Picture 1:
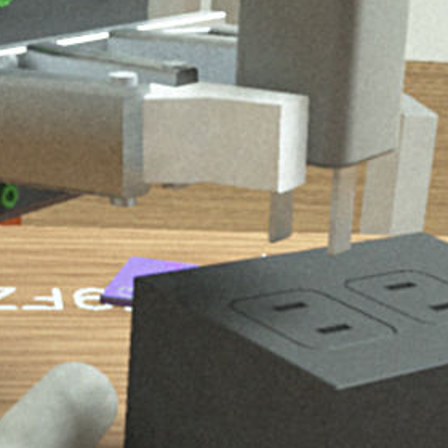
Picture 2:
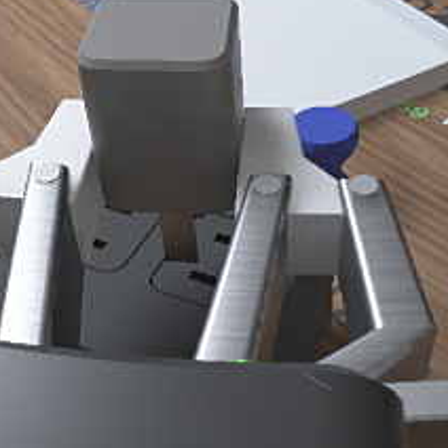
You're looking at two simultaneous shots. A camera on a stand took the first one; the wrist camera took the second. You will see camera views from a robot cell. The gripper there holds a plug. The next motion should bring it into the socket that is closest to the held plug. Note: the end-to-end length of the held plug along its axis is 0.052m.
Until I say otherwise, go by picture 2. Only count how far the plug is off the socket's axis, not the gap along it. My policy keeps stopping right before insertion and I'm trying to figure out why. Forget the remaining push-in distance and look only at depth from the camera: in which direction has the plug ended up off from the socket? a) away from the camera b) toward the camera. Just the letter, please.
b
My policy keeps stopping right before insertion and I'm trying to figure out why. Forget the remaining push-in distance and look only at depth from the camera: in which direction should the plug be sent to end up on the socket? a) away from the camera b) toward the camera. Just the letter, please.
a
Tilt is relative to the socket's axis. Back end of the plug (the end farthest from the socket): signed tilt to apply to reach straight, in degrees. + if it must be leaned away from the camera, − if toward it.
2°
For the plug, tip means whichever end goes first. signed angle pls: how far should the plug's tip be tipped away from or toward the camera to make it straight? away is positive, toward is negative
-2°
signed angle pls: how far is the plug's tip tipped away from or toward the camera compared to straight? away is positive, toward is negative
+2°
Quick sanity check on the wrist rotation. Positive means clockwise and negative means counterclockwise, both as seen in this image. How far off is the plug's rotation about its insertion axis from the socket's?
-20°
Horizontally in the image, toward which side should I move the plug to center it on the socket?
The right.
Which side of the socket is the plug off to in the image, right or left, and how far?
Left, 6 mm
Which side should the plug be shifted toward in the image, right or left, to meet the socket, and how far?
Right, 6 mm
